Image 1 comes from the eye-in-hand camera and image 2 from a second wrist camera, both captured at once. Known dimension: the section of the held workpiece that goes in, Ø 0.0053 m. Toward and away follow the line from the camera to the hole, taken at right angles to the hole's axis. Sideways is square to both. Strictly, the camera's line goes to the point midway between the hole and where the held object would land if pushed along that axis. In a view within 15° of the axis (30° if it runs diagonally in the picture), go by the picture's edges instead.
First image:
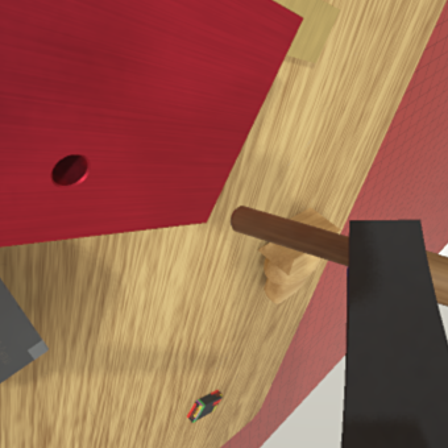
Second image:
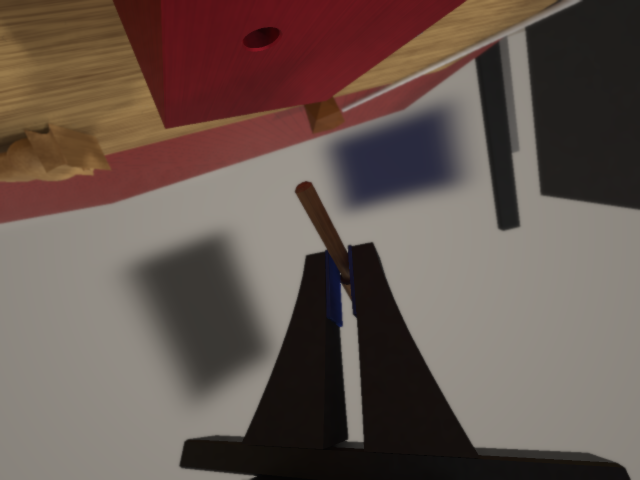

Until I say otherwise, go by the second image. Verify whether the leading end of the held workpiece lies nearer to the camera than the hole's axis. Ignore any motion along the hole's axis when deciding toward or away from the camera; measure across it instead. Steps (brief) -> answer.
The second image: tip at (301, 184), hole at (262, 40)
The first image: tip at (235, 217), hole at (71, 171)
Let g be the gap along the axis, d the offset away from the second image's camera, and s the offset to the right in the second image
s ≈ -0.9 mm
In the second image it looks 32.4 mm out along the axis: 0.91 g + 0.4 d = 32.4
In the first image it looks -14.7 mm across the axis (down is positive): -0.9 d - 0.44 s = -14.7
Solving: g = 28.2 mm, d = 16.8 mm
=> no
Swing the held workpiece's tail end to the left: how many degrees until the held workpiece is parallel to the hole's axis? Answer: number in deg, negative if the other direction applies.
11
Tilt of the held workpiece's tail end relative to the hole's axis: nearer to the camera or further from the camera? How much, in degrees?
further, 17°
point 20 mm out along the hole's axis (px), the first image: (134, 229)
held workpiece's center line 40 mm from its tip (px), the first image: (435, 277)
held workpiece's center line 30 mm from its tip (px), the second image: (343, 262)
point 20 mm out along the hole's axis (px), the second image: (294, 148)
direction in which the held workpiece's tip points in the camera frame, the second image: [-0.43, -0.75, -0.50]
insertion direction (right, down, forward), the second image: [-0.29, -0.93, -0.23]
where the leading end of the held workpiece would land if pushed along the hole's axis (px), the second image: (268, 74)
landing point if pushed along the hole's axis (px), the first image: (147, 145)
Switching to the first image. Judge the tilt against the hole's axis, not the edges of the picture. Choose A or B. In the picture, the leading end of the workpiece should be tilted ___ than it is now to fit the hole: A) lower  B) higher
B
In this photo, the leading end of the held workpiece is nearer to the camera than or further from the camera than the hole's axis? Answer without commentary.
further
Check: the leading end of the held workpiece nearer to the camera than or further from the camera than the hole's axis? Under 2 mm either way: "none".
further
